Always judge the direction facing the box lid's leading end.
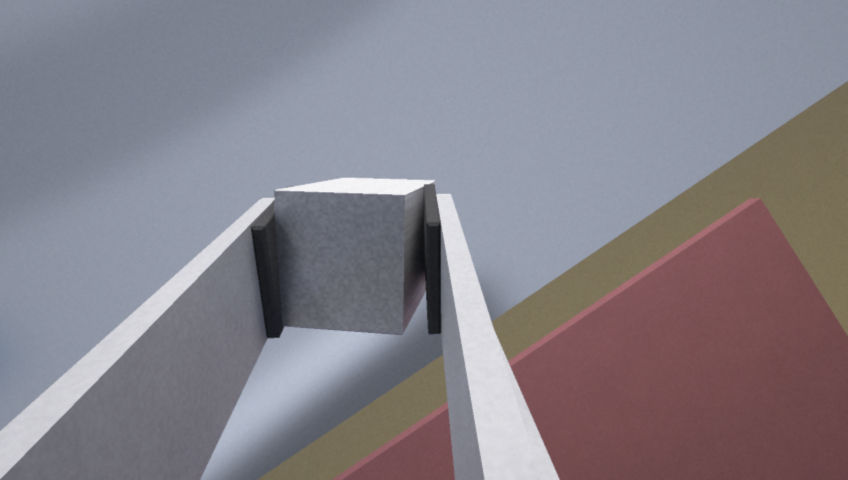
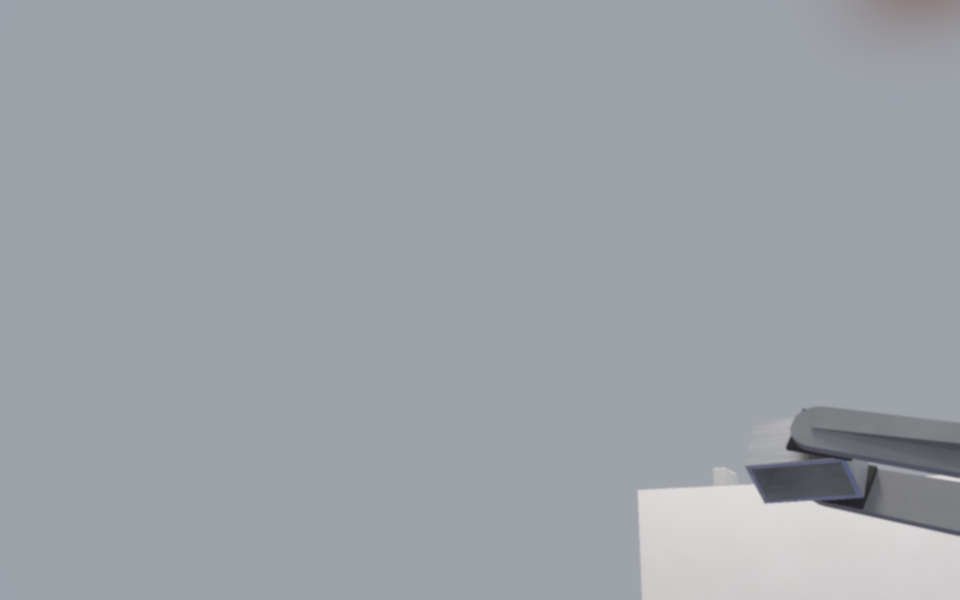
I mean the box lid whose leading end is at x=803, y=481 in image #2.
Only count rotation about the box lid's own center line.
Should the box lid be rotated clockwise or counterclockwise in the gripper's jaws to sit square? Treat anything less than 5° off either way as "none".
Clockwise
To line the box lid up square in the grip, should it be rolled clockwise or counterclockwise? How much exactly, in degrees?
9° clockwise
